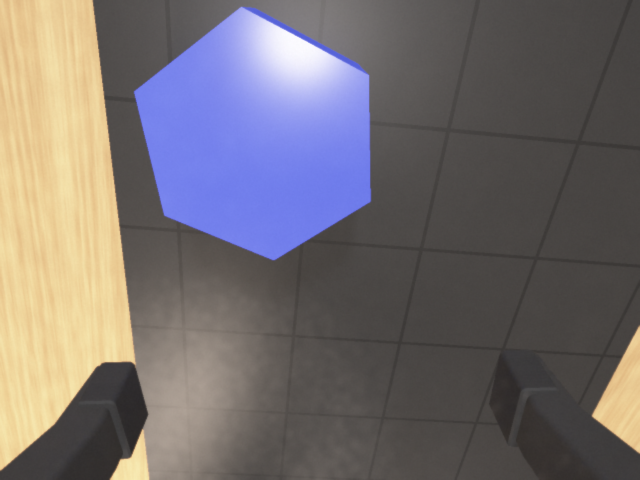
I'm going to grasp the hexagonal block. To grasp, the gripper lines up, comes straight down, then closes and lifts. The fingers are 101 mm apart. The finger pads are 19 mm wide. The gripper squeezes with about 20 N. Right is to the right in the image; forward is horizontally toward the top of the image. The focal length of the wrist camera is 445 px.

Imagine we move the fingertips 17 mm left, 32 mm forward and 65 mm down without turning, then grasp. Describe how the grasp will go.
It's held firmly, and lifts cleanly.

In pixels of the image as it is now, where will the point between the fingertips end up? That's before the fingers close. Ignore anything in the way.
[270, 196]
